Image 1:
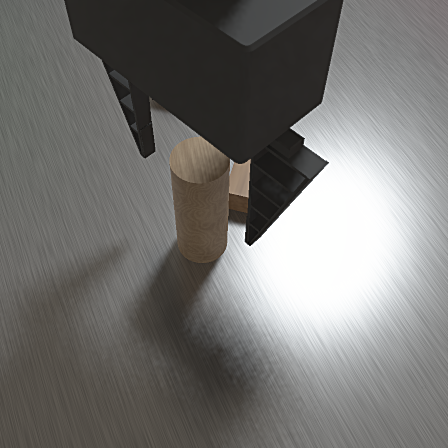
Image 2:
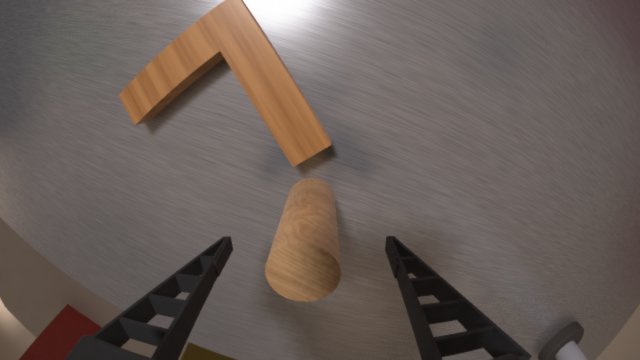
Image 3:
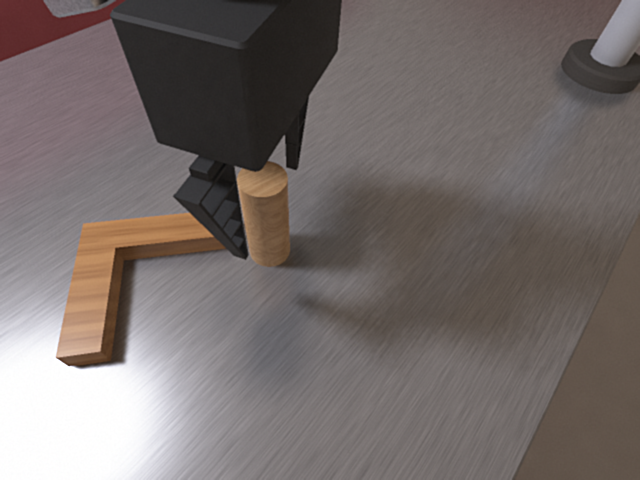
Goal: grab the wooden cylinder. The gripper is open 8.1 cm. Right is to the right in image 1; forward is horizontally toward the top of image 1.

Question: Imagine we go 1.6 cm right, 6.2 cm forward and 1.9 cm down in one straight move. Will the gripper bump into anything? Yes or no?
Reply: No
